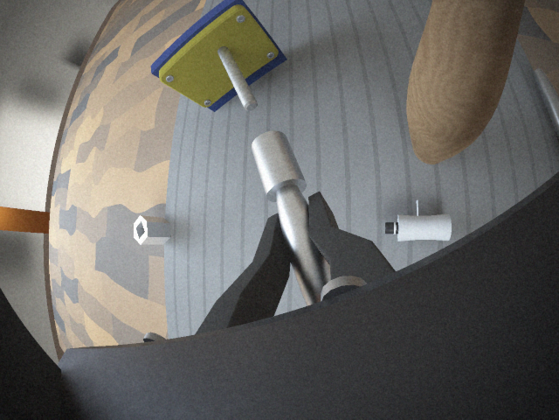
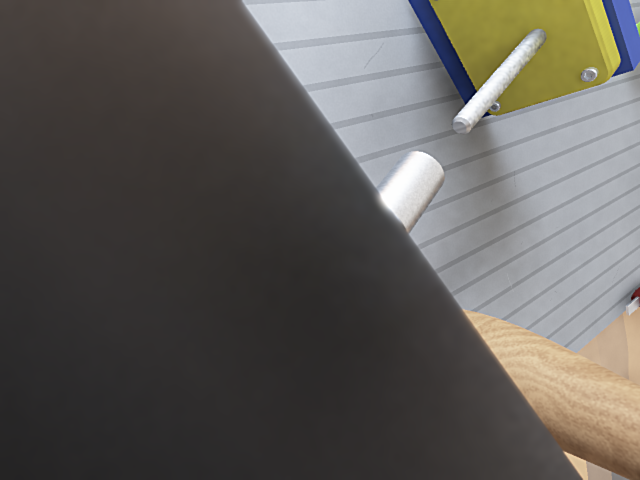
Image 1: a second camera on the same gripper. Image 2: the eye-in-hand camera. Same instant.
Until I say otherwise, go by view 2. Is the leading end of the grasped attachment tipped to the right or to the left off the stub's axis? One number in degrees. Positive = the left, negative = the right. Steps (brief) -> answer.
Leading end at (420, 172)
10 mm back along its center line: (403, 194)
If it were straight, that would be at (400, 195)
The difference has a component of 1.8 px to the right
At about 3.61 px/mm, that's 1.8 / 3.61 = 0.5 mm
Its back end leans asin(0.5 / 10) = 3° that way, so its leading end points to the left
So: 3
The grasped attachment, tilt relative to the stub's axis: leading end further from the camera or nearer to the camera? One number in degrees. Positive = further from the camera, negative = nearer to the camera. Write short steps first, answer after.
If it were straight, the grasped attachment would be seen about 55° from end-on
It's seen about 46° from end-on
Its back end leans 55 - 46 = 9° nearer to the camera, so its leading end points further from the camera
So: 9
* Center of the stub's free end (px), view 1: (251, 107)
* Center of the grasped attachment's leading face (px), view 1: (269, 143)
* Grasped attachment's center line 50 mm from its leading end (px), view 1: (314, 268)
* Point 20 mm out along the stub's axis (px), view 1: (268, 142)
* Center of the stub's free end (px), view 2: (459, 127)
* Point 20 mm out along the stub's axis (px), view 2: (422, 170)
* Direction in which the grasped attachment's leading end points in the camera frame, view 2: [0.59, -0.70, 0.40]
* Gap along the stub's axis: 20.7 mm
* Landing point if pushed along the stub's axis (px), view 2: (459, 127)
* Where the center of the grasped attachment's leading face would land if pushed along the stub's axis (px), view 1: (251, 107)
